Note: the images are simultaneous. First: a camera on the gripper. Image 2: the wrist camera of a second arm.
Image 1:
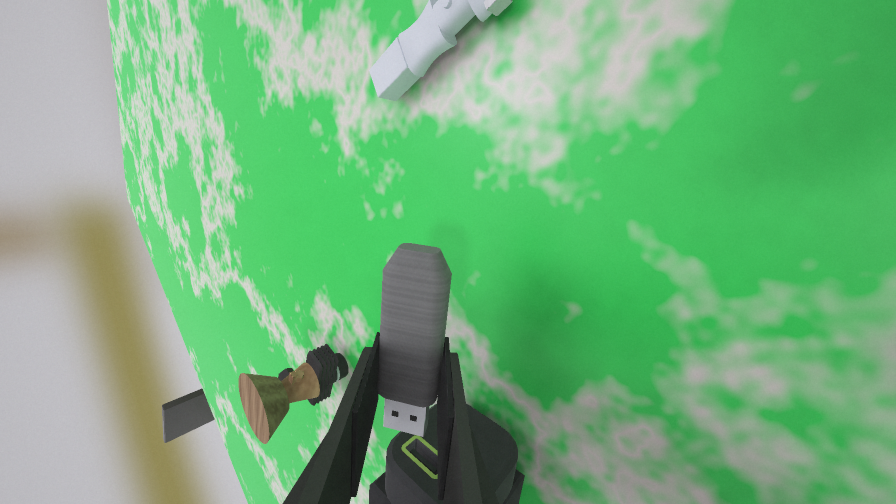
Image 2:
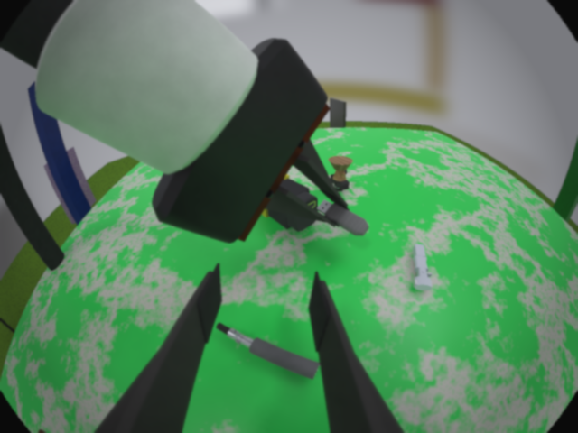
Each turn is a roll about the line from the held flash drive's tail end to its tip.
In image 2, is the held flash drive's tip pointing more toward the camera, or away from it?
Away
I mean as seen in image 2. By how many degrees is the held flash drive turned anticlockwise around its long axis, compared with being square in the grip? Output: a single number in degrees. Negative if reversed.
-14.1
